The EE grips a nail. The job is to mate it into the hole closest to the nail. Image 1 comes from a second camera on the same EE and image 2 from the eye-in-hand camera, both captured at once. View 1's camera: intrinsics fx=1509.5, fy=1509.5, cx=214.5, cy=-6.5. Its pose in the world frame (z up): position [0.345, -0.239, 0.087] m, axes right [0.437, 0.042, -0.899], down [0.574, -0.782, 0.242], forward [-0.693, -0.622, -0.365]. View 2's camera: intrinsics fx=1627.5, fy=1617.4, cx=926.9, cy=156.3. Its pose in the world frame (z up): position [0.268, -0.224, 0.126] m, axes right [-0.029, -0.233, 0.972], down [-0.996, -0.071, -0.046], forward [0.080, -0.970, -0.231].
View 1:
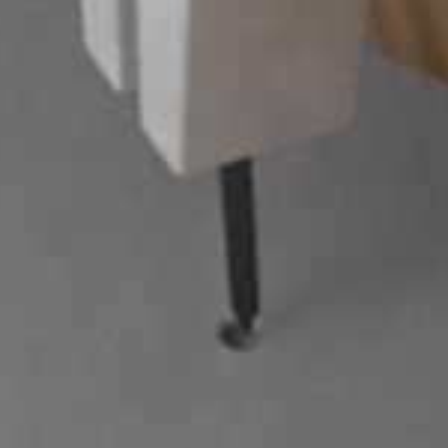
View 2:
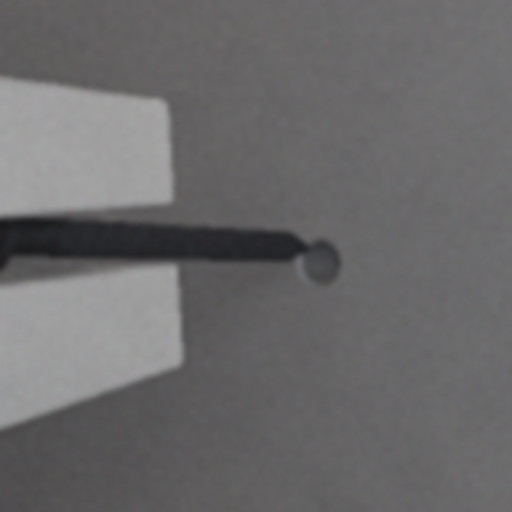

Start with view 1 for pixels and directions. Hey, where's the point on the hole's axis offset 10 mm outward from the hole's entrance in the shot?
(242, 248)
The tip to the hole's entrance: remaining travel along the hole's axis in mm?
1.3 mm
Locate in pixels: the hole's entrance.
(241, 332)
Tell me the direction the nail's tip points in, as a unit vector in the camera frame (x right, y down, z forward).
[0.06, 0.75, 0.66]
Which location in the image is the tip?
(247, 333)
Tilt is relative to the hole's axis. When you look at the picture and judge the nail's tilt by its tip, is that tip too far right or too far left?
The tip is too far right.
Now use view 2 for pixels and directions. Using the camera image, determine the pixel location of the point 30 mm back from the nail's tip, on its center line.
(77, 238)
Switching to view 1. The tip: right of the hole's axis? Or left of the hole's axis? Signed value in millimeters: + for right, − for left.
+0.5
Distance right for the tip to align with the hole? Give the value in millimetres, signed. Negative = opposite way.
-0.5
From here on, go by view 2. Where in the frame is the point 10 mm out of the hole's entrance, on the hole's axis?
(241, 275)
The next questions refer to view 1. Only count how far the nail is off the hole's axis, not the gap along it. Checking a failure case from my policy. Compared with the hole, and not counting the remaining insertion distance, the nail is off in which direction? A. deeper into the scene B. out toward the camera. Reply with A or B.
B
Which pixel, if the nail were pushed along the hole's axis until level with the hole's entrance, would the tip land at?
(247, 344)
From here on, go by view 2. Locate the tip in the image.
(309, 247)
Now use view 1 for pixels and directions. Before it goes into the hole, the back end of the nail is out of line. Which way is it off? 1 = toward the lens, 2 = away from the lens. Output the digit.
1
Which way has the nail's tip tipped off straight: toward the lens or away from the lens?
Away from the lens, by 8°.
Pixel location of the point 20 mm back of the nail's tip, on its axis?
(236, 178)
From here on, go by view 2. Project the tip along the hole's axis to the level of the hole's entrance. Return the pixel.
(318, 246)
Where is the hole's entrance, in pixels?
(318, 263)
